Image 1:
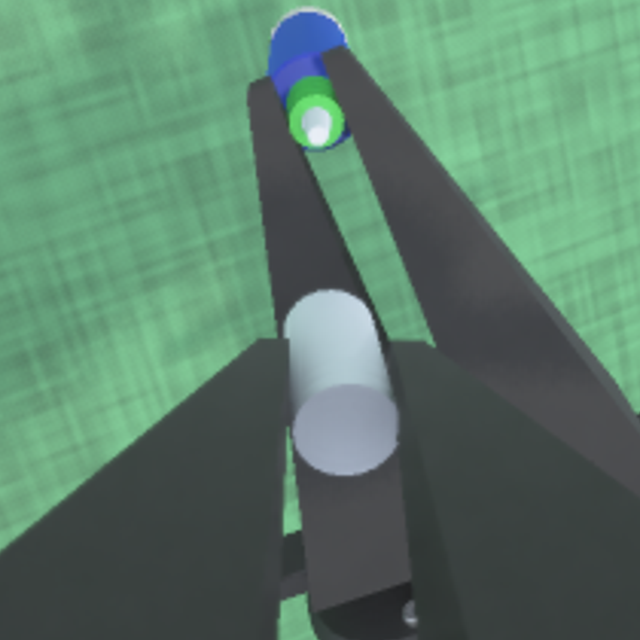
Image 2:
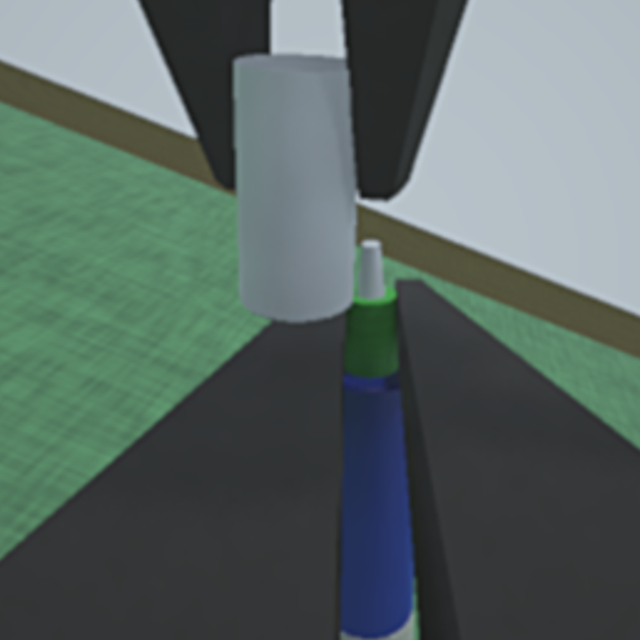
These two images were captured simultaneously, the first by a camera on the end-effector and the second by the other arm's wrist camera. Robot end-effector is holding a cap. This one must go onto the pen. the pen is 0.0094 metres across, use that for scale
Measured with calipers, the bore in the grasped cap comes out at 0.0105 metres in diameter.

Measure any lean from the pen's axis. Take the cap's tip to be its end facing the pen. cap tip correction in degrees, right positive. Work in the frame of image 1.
2

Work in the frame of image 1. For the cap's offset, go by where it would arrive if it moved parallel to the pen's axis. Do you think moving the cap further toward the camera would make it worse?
No
